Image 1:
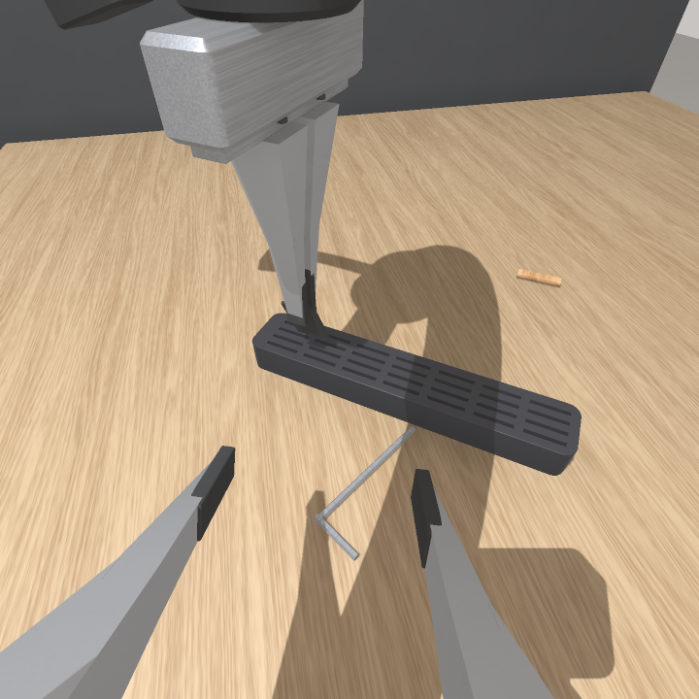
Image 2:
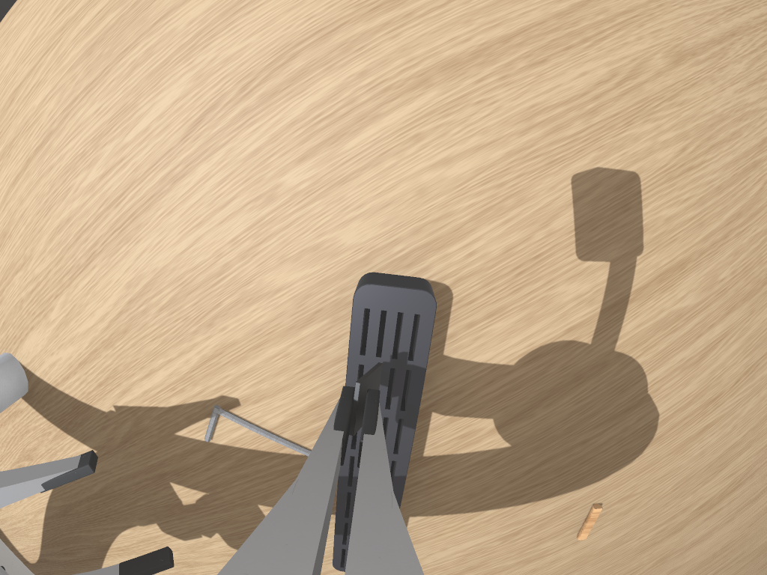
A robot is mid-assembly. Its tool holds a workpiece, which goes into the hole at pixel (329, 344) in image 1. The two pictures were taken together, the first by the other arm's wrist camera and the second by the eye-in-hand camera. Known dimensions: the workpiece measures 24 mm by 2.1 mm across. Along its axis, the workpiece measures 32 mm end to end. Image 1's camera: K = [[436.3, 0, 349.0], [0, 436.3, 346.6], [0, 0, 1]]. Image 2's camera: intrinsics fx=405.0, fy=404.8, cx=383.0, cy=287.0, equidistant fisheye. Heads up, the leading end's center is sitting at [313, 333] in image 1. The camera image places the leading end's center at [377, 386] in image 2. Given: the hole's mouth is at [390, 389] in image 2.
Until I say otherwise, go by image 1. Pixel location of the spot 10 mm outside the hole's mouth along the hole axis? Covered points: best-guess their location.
[329, 334]
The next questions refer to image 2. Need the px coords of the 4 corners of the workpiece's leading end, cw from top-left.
[378, 362], [383, 363], [376, 409], [372, 408]
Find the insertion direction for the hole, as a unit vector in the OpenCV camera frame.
[0.04, -0.27, 0.96]
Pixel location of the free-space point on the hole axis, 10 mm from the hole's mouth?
[389, 399]
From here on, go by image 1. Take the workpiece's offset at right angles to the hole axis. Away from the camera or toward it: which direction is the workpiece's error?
Toward the camera.
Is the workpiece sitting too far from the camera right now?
No
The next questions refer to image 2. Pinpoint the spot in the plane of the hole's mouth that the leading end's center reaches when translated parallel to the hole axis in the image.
[378, 373]
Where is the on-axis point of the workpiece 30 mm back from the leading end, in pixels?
[356, 408]
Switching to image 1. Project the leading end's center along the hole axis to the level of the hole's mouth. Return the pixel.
[314, 347]
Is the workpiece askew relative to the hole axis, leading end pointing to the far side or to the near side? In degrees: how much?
far side, 9 degrees
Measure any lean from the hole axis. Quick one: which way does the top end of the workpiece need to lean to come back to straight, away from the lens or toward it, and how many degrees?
Away from the lens, 9°
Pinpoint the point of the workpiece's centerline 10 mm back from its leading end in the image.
[308, 325]
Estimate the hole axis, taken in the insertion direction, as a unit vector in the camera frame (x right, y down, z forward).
[0.01, 0.70, 0.71]
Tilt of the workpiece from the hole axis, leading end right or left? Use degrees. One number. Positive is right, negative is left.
16
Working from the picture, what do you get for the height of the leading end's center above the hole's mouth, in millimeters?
13.5 mm
